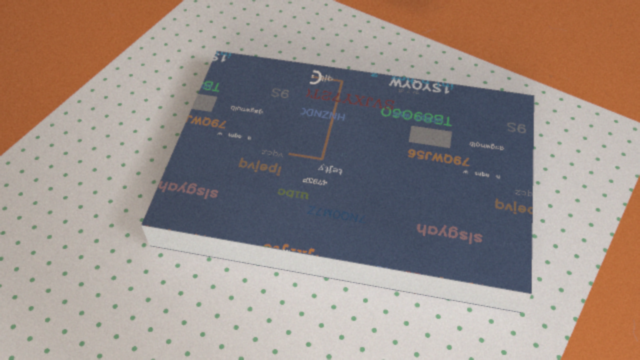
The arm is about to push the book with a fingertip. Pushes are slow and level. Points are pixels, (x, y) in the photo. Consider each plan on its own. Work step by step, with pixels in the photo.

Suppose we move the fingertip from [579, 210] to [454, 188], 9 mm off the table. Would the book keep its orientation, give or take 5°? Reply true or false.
Center of mass: [351, 167]
The line of the push goes through the center of mass.
That leaves almost no lever to turn it.
Answer: true

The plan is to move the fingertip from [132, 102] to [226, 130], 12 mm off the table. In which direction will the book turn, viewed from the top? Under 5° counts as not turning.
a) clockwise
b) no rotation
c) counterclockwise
Center of mass: [351, 167]
Looking along the push, its line passes 2 mm right of the center of mass.
That leaves almost no lever to turn it.
Answer: b

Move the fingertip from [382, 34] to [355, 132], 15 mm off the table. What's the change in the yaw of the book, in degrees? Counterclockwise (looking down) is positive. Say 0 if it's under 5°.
Center of mass: [351, 167]
Looking along the push, its line passes 2 mm right of the center of mass.
That leaves almost no lever to turn it.
Answer: 0
